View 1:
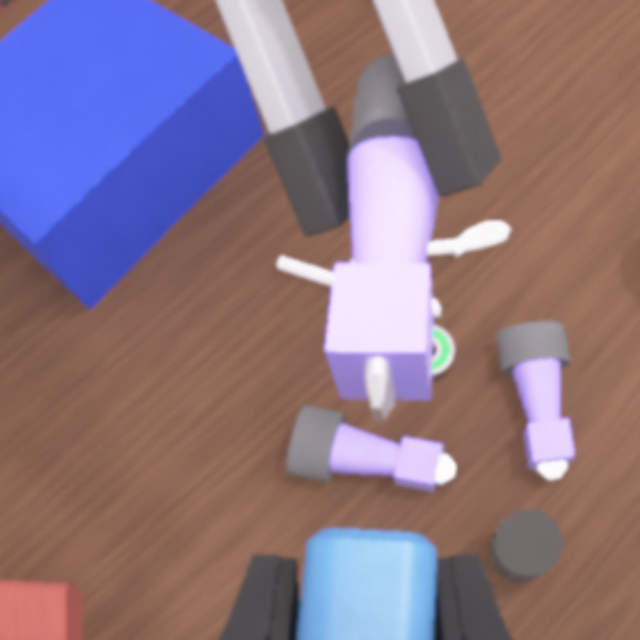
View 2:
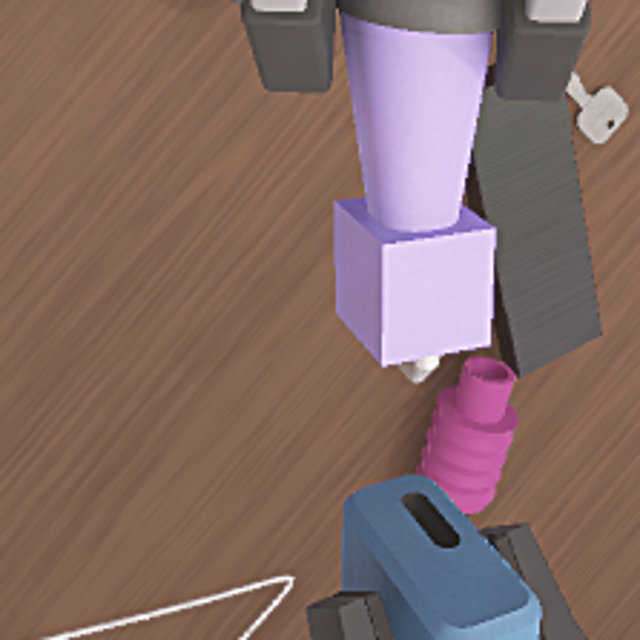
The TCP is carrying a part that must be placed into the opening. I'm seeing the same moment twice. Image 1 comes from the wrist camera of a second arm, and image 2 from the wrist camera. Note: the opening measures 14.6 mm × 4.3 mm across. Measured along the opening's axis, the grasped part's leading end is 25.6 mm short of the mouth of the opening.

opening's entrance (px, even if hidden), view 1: (391, 564)
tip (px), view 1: (377, 414)
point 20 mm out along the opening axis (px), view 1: (398, 444)
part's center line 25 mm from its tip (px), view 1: (387, 289)
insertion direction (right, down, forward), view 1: [-0.07, 0.80, -0.60]
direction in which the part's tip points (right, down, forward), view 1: [-0.08, 0.78, -0.62]
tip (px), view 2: (409, 372)
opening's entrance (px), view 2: (430, 519)
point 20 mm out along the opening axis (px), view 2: (435, 404)
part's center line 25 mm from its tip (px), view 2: (412, 210)
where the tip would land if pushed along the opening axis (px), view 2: (404, 521)
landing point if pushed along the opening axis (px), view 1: (366, 564)
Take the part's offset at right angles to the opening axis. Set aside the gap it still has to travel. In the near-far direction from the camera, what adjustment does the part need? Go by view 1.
Move it nearer the camera.
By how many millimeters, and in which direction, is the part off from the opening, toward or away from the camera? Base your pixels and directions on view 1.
1.4 mm away from the camera
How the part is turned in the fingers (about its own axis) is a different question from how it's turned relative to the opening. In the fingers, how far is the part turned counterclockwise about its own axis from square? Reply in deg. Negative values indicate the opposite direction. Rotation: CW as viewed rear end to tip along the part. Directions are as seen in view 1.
24
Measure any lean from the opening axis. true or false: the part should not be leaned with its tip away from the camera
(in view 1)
false
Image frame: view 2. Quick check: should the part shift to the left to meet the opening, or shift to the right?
It should shift to the right.
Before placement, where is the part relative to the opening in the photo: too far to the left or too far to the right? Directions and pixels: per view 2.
It's too far to the left.
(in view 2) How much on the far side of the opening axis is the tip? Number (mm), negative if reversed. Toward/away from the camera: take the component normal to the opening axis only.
-0.8
